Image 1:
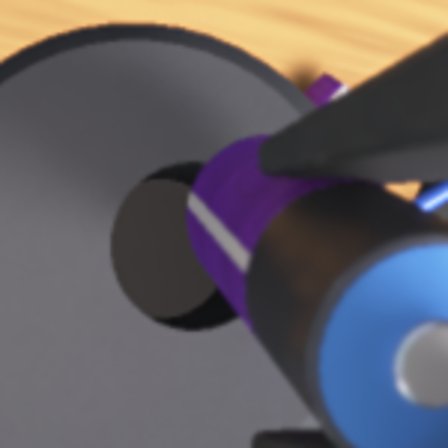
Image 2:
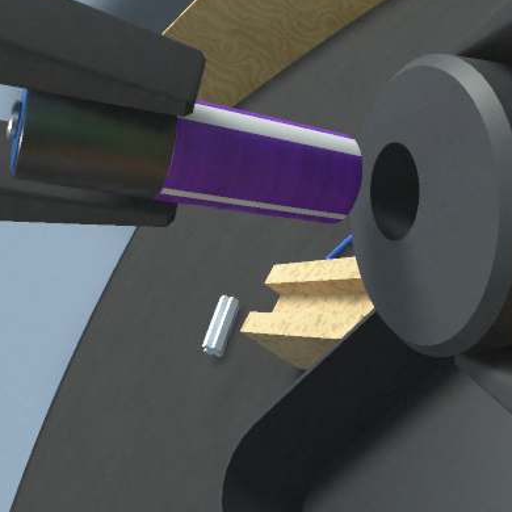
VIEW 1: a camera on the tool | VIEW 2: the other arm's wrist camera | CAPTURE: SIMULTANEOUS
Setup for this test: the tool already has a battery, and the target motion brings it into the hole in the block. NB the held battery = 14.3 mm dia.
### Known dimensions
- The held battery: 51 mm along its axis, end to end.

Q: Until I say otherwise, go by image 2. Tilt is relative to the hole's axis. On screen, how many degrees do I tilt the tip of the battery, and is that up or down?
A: 8°, up

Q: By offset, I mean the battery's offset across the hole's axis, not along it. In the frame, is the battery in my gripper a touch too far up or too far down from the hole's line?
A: up

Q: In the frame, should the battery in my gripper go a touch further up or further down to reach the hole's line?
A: down

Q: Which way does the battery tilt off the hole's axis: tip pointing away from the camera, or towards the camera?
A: away

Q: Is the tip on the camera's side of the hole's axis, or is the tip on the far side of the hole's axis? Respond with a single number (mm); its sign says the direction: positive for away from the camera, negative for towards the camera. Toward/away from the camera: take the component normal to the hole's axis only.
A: 6

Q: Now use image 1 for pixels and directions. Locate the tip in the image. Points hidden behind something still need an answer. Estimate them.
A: x=267, y=214

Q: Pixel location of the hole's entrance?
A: x=194, y=246

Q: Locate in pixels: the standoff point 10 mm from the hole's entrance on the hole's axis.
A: x=209, y=245

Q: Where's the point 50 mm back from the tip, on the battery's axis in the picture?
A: x=433, y=360

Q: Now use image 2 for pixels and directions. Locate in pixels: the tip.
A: x=338, y=179

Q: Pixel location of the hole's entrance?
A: x=393, y=191

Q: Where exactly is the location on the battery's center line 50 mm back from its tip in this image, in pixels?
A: x=18, y=120

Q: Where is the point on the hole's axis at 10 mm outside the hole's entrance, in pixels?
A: x=335, y=191

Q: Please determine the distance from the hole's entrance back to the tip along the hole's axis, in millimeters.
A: 7 mm

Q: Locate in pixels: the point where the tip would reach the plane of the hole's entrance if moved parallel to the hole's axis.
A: x=375, y=179

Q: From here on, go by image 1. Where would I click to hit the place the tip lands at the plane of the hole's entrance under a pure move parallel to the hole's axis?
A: x=253, y=217

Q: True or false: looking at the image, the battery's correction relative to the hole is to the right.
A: False

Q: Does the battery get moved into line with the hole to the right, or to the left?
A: left

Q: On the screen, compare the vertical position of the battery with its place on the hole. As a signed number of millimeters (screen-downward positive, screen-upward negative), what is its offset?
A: -3 mm
